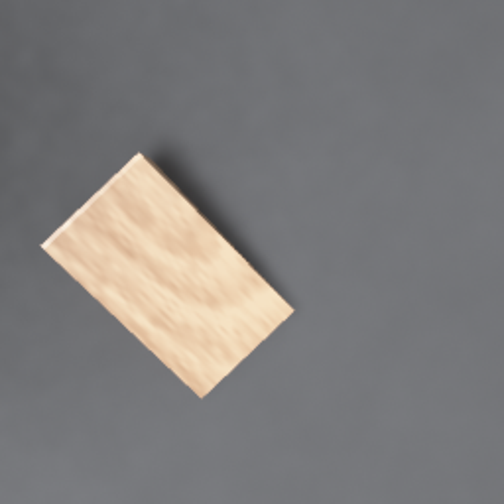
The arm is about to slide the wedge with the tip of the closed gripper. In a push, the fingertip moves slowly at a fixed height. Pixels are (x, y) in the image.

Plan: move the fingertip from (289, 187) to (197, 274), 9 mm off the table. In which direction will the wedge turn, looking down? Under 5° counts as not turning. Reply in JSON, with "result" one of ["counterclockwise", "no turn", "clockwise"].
{"result": "clockwise"}
